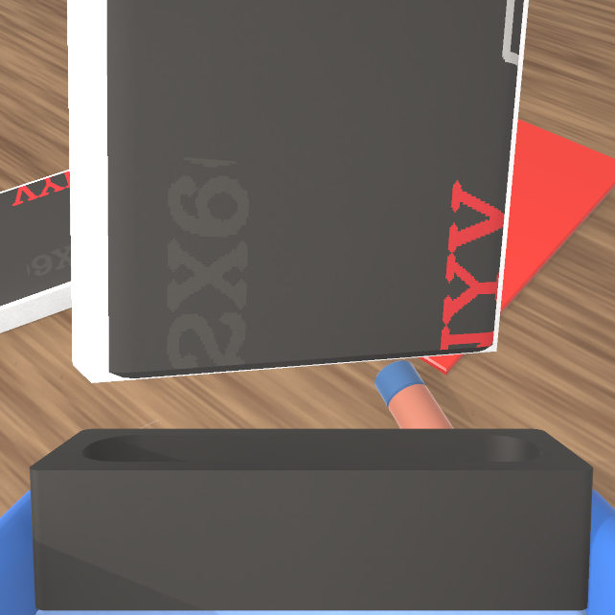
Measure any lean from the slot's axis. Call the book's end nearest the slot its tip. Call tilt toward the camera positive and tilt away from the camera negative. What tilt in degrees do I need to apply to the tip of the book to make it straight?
+4°
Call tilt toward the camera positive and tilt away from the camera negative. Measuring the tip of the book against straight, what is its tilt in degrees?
-4°
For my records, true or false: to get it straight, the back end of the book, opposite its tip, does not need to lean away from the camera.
False
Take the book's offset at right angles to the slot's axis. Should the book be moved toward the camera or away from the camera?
away from the camera
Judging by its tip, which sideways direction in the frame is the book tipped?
Left
